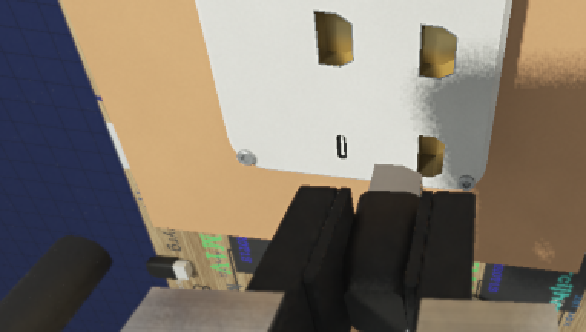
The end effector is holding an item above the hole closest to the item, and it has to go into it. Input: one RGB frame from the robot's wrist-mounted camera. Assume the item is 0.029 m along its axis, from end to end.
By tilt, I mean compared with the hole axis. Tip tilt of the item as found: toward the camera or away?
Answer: As found, the tip is tilted 6.6° toward the camera.
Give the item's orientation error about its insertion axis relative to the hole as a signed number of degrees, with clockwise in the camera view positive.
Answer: -5.3°
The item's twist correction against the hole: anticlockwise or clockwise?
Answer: The twist correction is clockwise.
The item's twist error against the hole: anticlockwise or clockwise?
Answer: The twist error is anticlockwise.
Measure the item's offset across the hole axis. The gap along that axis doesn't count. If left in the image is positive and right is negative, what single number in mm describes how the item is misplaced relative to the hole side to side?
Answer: +1.2 mm
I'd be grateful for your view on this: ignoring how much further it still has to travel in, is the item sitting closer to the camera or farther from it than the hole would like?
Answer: farther
